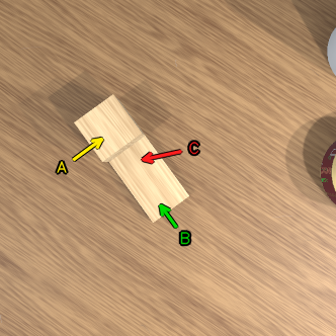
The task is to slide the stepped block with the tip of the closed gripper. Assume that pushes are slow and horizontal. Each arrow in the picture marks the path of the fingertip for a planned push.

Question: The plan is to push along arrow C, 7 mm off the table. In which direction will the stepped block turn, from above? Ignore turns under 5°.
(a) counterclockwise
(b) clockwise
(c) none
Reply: b
